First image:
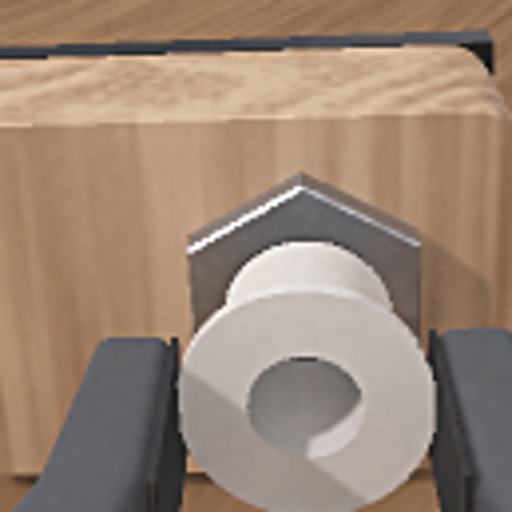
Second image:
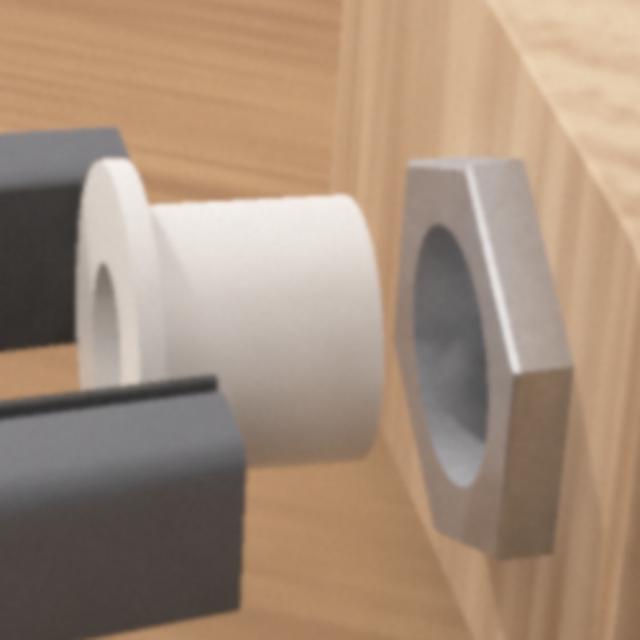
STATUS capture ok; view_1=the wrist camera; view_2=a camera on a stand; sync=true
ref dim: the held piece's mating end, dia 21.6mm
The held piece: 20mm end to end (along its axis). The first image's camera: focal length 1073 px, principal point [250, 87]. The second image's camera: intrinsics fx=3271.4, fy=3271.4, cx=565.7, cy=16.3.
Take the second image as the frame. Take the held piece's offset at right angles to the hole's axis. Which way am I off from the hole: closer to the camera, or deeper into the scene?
Closer to the camera.
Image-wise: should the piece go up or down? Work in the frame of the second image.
Down
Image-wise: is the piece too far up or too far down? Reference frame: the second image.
Too far up
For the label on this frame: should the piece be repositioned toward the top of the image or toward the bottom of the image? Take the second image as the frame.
Bottom
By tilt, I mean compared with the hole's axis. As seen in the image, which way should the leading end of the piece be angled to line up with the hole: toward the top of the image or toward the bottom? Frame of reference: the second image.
top
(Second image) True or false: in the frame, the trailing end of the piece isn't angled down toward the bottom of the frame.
True
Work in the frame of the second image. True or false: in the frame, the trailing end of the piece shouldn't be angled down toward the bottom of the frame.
False
